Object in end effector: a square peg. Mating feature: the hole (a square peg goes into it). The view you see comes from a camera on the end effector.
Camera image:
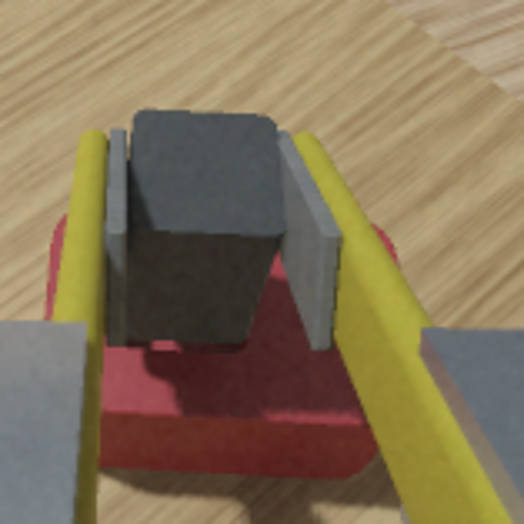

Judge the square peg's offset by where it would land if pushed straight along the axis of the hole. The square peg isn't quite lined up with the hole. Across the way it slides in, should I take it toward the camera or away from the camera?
away

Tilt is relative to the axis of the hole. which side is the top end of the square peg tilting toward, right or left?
right

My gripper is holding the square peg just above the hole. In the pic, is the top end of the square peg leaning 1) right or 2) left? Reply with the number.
1

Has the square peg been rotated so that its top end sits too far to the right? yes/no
yes
